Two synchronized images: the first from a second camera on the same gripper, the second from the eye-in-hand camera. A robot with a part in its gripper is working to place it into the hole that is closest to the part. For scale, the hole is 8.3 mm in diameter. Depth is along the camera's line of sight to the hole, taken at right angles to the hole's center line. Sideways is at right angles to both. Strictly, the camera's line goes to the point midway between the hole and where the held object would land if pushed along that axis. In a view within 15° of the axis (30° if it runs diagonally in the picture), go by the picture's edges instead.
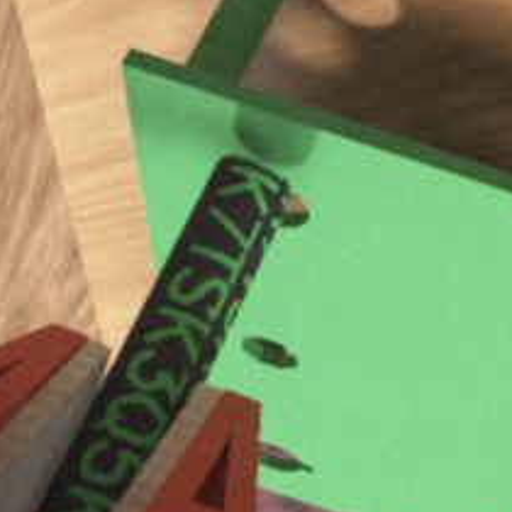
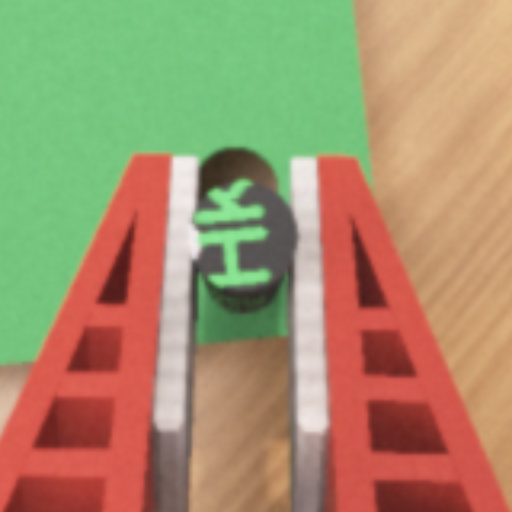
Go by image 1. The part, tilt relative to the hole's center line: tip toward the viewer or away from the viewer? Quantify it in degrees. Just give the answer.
0°
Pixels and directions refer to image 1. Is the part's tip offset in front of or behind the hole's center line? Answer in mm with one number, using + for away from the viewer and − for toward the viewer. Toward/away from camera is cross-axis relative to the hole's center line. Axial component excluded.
-8.2
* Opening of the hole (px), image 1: (267, 201)
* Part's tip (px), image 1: (254, 180)
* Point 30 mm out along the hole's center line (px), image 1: (129, 490)
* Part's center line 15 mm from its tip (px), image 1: (183, 324)
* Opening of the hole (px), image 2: (235, 189)
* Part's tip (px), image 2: (242, 276)
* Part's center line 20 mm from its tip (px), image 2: (243, 262)
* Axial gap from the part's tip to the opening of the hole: 3.3 mm
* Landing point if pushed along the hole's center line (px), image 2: (243, 277)
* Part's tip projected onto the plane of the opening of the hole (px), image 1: (268, 151)
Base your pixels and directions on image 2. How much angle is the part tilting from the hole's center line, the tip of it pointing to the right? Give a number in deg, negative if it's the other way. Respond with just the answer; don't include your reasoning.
0
